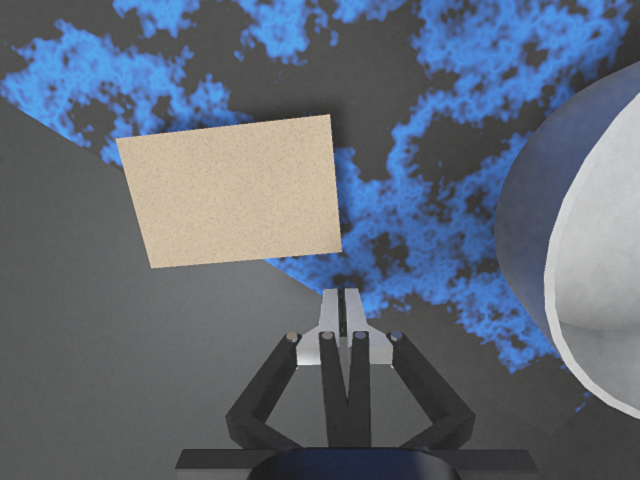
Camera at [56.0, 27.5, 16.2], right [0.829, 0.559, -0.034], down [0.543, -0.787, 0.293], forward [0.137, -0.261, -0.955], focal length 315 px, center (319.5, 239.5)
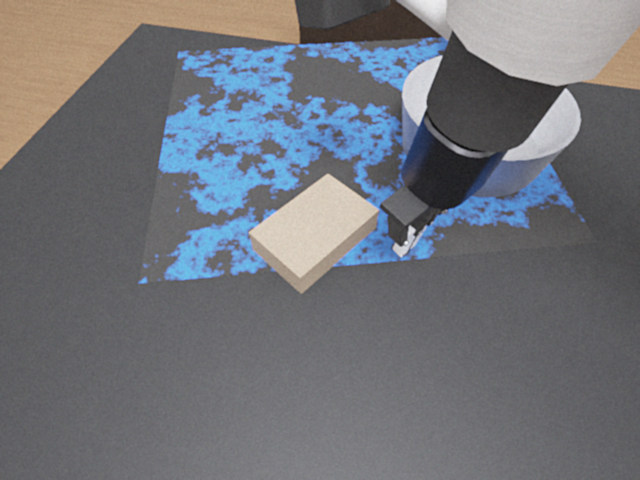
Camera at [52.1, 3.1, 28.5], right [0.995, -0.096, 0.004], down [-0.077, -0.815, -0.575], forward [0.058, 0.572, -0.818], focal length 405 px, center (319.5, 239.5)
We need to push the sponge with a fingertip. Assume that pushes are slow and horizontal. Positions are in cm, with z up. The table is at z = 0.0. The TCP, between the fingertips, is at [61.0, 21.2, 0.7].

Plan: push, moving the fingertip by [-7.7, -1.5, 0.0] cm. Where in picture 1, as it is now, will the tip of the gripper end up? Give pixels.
[203, 240]

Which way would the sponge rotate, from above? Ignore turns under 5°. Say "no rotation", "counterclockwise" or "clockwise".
clockwise
